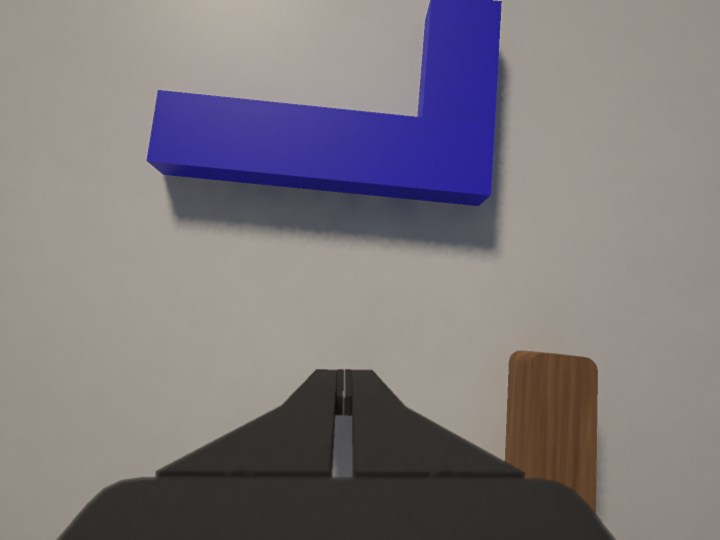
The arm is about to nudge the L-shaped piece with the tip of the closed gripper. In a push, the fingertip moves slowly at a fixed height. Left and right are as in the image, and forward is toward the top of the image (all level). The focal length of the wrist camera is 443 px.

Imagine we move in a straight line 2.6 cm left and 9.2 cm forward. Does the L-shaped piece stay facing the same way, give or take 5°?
No.

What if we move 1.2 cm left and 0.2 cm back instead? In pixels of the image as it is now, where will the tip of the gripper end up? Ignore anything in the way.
[309, 384]
